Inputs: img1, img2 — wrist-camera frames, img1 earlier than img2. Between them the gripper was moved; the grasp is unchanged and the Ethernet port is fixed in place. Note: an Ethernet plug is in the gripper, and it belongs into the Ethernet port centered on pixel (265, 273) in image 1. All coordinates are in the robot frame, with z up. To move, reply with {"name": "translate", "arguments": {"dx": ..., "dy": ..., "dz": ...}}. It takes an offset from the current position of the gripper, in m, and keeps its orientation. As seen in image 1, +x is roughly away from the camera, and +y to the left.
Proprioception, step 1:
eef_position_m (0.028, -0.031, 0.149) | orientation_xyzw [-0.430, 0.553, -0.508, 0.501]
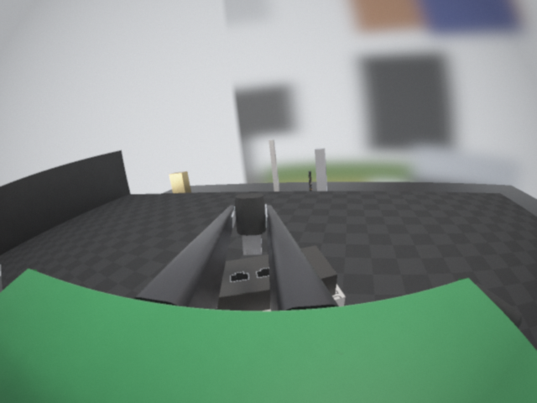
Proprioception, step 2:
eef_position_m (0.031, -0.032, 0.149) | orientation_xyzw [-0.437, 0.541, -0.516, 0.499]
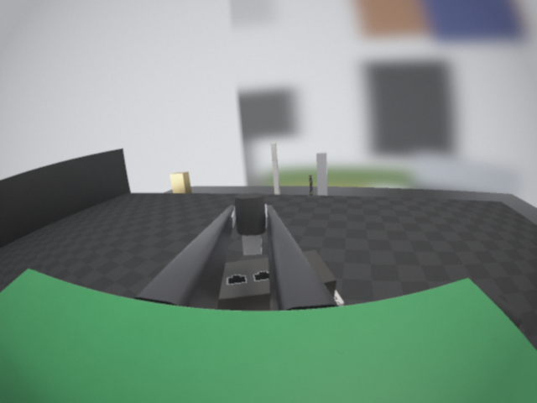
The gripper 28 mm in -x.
{"name": "translate", "arguments": {"dx": -0.028, "dy": 0.000, "dz": 0.000}}
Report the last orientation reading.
[-0.437, 0.541, -0.516, 0.499]
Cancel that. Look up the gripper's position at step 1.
(0.028, -0.031, 0.149)
